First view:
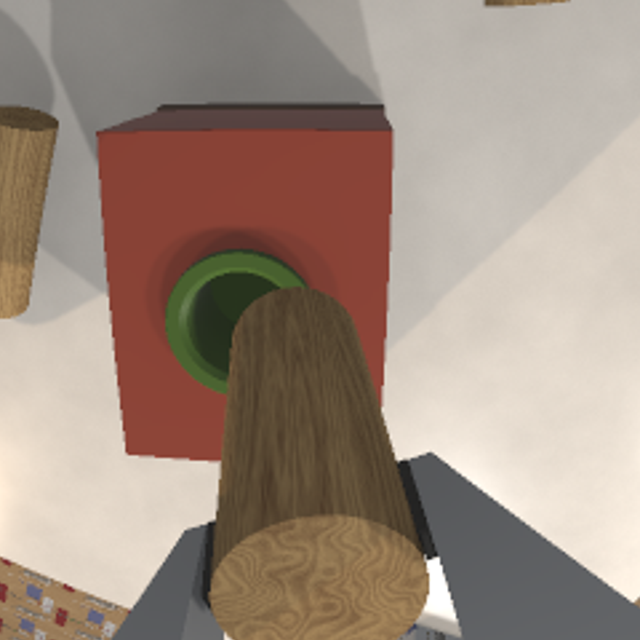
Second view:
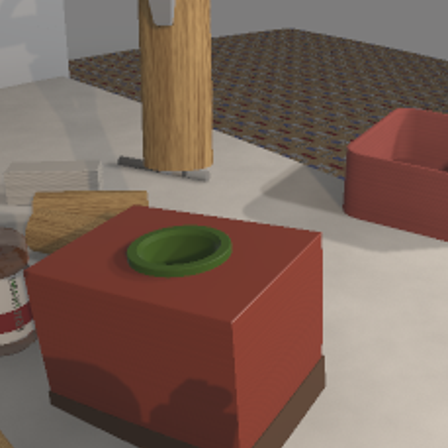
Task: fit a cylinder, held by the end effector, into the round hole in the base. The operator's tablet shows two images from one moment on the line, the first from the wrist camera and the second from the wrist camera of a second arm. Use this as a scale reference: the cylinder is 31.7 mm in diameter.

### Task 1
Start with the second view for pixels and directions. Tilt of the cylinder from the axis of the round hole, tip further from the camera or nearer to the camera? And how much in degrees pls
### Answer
nearer, 5°
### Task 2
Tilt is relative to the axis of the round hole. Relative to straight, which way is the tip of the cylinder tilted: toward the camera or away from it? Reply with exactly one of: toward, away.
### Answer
toward
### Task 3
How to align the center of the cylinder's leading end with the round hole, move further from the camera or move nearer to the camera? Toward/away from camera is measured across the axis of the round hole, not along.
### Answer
nearer
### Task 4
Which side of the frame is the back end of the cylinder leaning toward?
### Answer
Right
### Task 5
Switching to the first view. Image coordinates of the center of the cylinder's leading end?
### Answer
(295, 346)
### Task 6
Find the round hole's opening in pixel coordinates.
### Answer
(240, 328)
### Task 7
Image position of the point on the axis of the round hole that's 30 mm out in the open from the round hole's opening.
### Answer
(223, 372)
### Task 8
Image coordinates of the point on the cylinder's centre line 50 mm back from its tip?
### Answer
(307, 462)
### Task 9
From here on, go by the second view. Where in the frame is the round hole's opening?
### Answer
(178, 245)
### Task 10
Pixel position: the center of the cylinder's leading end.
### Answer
(178, 163)
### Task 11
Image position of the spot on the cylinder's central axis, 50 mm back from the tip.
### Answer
(175, 53)
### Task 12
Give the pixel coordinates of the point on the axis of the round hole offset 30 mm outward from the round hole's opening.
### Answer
(171, 181)
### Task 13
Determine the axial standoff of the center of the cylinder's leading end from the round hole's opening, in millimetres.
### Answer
31 mm
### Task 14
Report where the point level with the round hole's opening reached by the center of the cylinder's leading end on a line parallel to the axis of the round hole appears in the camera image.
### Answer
(185, 227)
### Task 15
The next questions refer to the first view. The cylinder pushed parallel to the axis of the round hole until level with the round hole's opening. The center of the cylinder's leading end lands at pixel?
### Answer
(304, 302)
